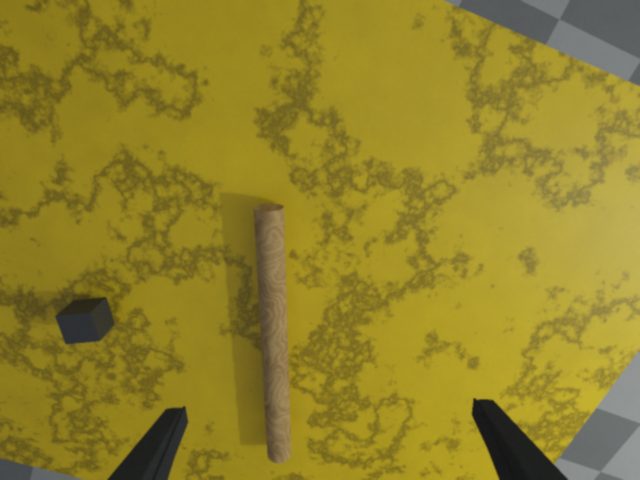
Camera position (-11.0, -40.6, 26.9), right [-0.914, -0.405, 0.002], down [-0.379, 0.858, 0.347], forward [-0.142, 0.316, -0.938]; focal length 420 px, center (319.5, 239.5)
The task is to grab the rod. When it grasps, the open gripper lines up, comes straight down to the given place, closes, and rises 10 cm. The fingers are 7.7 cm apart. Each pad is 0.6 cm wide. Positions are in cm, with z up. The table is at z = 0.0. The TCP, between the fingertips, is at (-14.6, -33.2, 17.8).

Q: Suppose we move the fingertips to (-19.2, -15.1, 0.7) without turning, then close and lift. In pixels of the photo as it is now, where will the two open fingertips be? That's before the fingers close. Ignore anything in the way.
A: (236, 438) and (332, 436)

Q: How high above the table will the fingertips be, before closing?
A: 0.7 cm

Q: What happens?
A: It's held firmly, and lifts cleanly.

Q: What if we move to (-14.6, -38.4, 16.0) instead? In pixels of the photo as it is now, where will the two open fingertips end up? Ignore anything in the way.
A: (265, 224) and (548, 216)

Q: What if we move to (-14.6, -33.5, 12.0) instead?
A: (232, 301) and (426, 295)

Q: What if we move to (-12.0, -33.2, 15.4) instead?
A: (131, 331) and (374, 324)

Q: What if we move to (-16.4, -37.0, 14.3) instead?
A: (307, 268) and (543, 261)

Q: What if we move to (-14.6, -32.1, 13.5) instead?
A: (211, 352) and (416, 346)
